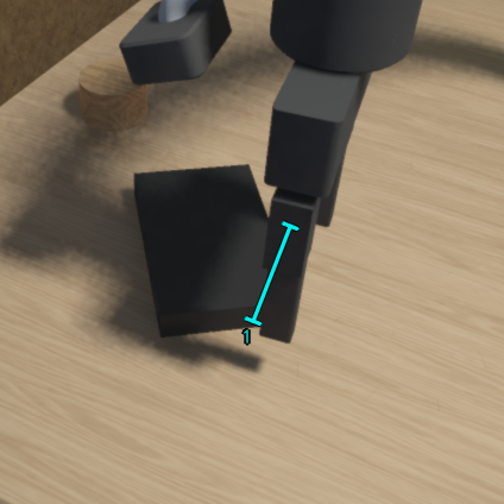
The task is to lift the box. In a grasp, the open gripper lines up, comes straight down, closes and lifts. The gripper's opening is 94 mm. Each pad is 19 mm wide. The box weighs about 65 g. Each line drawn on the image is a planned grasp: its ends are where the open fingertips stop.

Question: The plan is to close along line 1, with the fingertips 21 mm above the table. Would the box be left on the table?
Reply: Yes.
